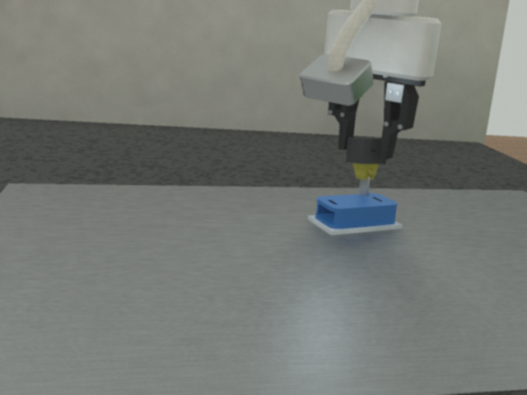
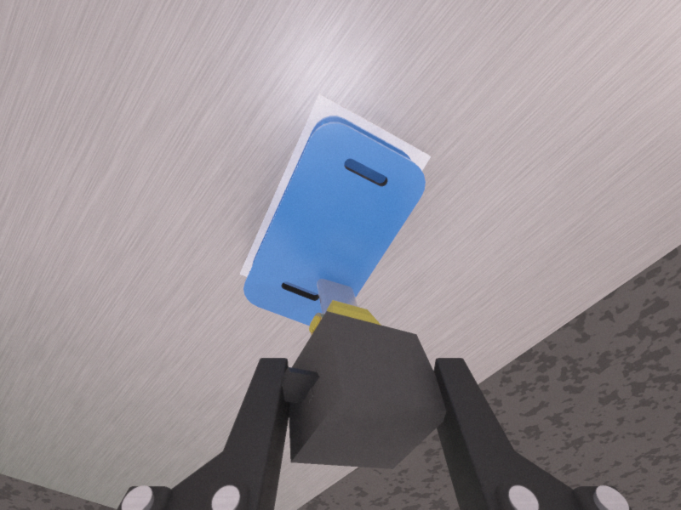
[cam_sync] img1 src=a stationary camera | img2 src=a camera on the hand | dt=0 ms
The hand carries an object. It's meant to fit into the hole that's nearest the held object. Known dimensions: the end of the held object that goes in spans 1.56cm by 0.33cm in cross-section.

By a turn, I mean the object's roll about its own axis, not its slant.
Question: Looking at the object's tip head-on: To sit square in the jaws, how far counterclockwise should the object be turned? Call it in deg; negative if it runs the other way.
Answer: -27.2
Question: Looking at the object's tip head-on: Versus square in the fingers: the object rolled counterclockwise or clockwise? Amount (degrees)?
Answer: 27.2° counterclockwise
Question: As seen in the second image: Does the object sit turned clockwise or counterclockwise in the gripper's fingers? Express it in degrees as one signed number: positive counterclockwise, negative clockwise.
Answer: -27.2
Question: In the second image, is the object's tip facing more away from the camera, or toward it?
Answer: away
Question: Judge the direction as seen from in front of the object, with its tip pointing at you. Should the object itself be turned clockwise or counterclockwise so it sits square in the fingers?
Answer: clockwise
